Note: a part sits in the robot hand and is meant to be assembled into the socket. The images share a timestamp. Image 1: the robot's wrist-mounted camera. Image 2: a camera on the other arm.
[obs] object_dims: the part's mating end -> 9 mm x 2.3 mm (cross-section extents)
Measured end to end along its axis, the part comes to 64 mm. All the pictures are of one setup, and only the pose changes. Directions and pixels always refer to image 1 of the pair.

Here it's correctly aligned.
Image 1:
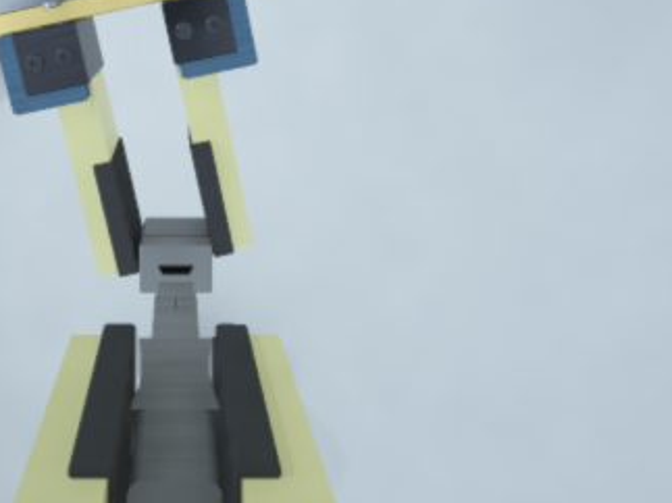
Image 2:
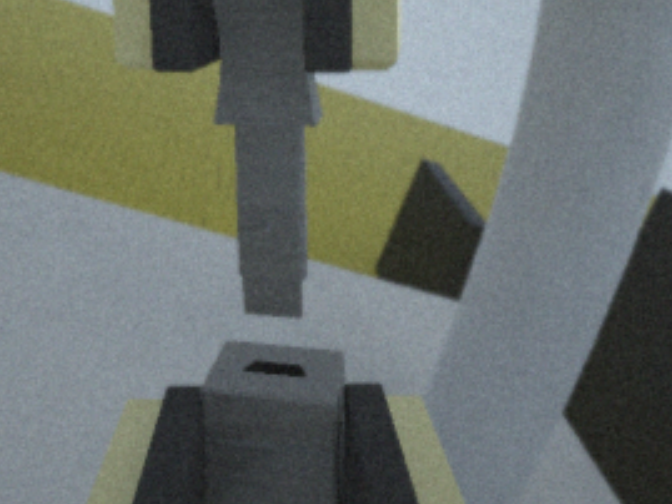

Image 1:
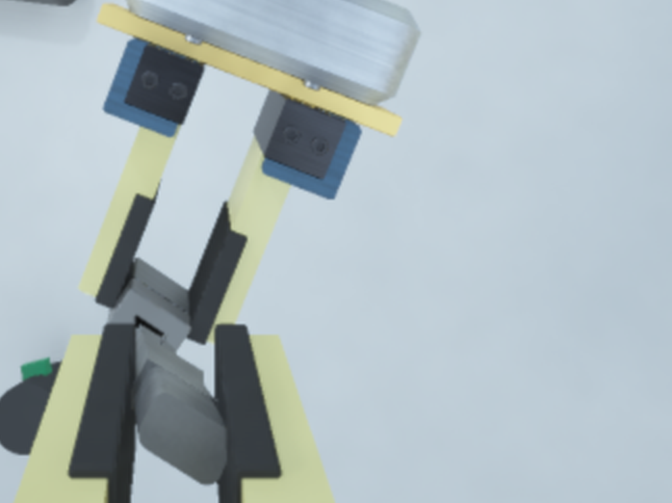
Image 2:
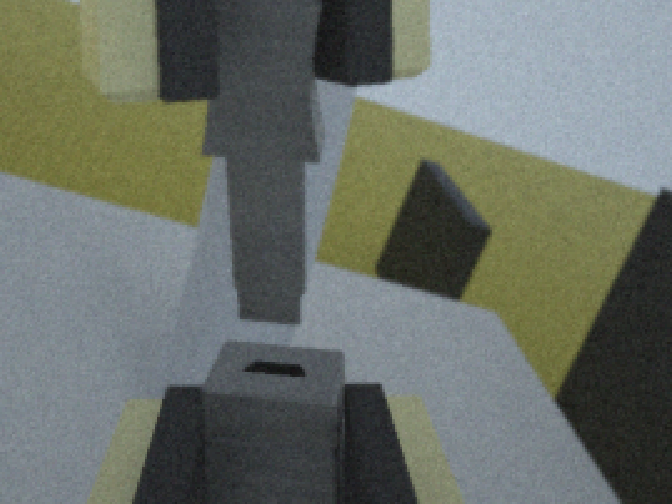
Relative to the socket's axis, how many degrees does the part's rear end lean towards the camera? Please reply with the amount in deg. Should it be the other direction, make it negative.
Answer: 16.9
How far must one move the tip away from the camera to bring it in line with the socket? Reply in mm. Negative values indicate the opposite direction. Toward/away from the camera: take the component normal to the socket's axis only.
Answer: 2.9
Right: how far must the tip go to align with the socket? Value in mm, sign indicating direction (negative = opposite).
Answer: -1.4
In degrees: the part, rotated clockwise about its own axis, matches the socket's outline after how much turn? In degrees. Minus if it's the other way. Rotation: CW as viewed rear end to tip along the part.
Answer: 3.0
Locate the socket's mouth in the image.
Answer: (148, 328)
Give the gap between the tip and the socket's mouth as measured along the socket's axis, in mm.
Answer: 10.0 mm

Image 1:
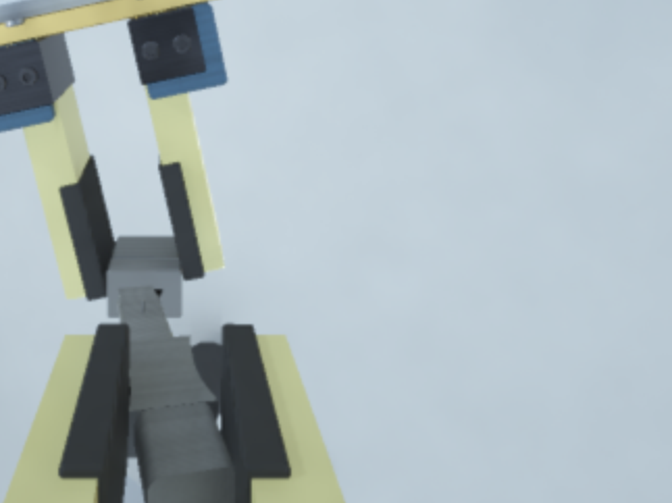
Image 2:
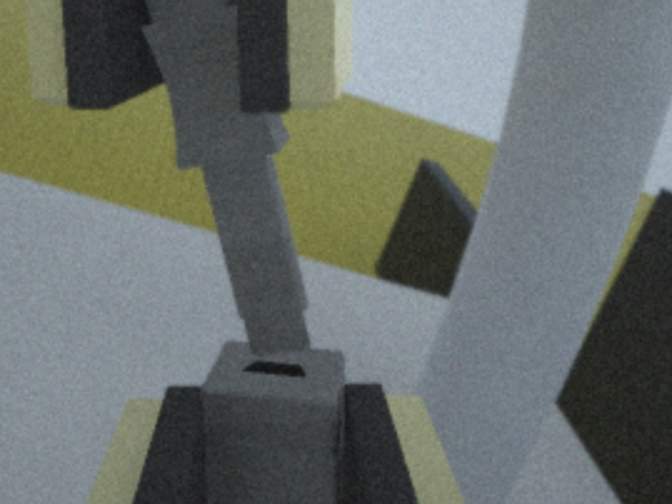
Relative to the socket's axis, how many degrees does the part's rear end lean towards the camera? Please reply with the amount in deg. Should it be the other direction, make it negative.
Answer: 3.7
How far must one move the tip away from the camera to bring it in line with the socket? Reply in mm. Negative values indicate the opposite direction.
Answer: 3.6
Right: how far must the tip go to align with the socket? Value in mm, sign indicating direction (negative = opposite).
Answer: 2.6
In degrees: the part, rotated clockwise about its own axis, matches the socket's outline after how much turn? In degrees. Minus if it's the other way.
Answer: -0.7
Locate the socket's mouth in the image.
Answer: (144, 294)
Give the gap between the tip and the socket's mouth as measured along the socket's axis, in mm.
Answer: 5.7 mm

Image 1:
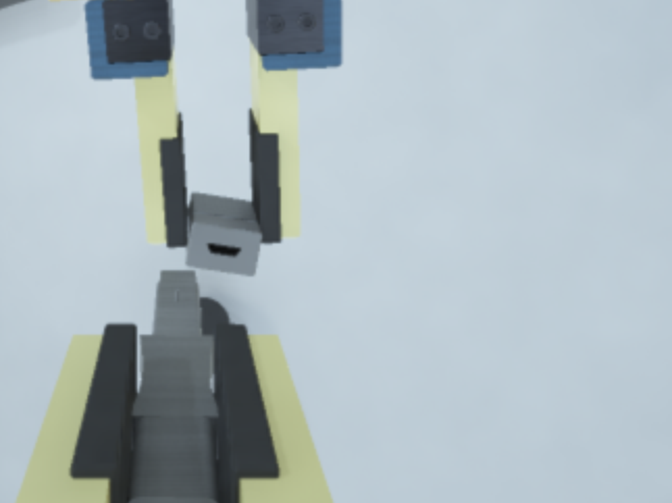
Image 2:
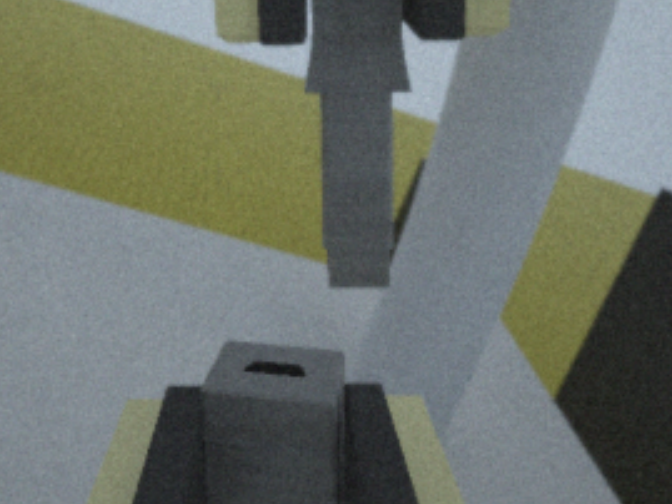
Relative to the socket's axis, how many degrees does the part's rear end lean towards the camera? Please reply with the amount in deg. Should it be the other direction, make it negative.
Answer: 0.0
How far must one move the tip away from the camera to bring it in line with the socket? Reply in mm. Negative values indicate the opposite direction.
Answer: 1.3
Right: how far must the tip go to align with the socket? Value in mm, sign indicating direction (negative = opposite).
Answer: 12.6
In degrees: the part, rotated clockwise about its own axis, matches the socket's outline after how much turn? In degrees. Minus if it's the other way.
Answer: 8.8
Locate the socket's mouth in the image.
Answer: (223, 250)
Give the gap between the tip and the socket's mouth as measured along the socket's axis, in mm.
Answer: 13.5 mm
